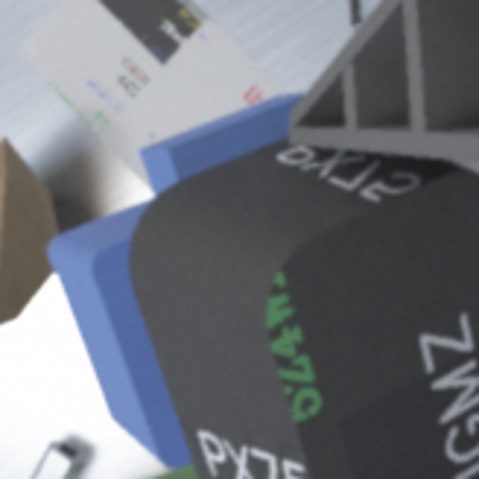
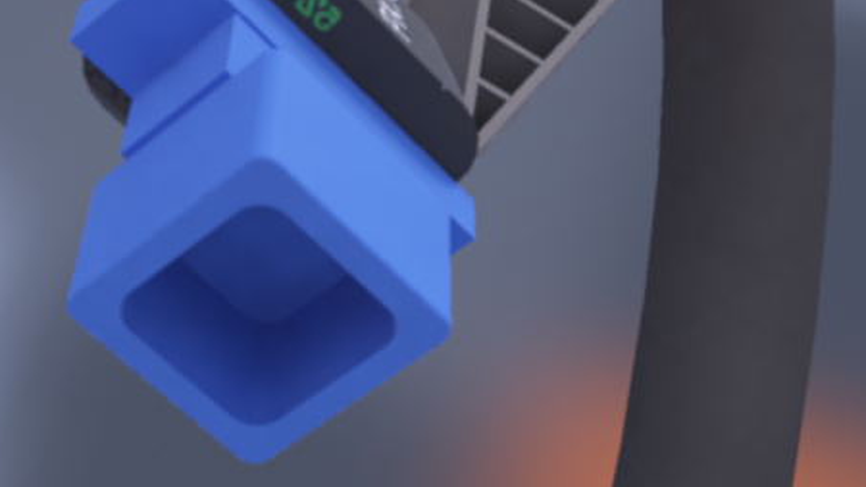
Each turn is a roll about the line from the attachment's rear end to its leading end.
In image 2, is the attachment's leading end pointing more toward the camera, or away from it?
Toward
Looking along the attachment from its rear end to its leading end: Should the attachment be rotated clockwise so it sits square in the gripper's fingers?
Yes
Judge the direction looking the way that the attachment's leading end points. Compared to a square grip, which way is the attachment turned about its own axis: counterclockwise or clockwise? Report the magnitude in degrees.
Counterclockwise, 16°
